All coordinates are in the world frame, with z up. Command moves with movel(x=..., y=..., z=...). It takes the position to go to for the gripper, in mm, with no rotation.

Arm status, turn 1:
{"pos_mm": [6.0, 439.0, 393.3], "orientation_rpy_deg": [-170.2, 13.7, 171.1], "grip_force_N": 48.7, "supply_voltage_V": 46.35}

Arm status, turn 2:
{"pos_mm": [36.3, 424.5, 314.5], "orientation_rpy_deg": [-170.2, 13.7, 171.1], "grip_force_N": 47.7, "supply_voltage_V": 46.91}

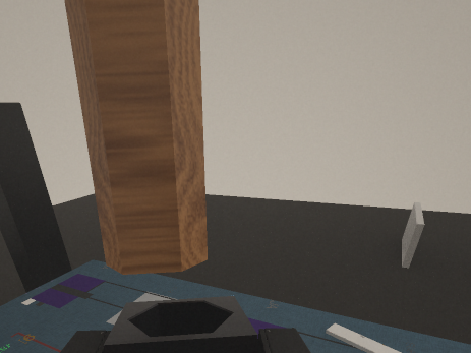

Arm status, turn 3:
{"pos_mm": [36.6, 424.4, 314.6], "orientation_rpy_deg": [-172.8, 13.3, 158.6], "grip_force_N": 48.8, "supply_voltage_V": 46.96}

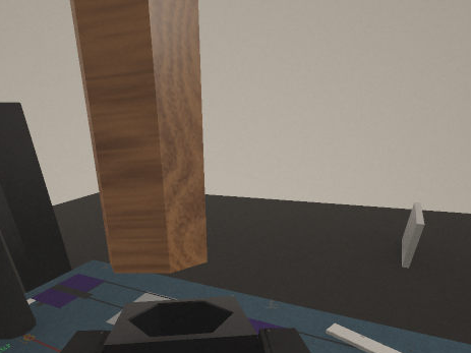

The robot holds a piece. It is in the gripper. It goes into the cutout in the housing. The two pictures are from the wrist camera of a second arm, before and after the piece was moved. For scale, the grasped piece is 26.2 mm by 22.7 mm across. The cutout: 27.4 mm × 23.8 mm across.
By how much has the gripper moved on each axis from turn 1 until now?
[30.6, -14.6, -78.7]
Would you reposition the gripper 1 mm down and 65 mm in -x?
movel(x=-28.4, y=424.4, z=313.6)
